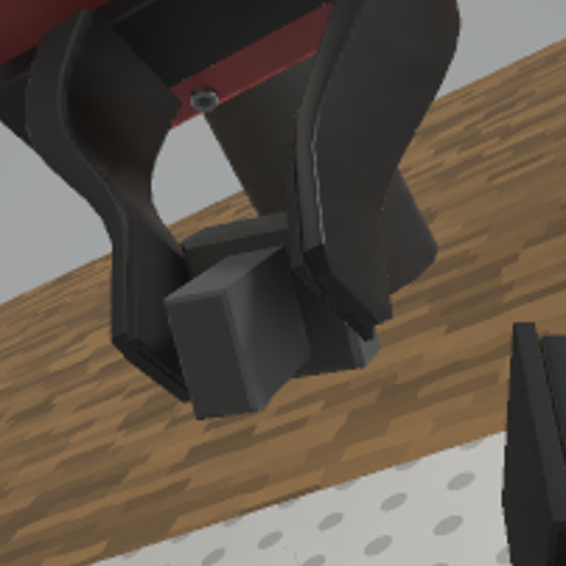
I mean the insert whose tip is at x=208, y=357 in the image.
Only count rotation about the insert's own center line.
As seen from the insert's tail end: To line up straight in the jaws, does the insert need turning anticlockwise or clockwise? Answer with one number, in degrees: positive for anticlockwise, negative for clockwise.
-13
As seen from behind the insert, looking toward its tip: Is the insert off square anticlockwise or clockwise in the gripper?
Anticlockwise
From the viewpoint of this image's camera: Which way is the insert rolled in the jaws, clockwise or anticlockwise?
Clockwise
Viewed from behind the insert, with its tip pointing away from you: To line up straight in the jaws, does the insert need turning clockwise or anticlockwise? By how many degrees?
Clockwise, 13°
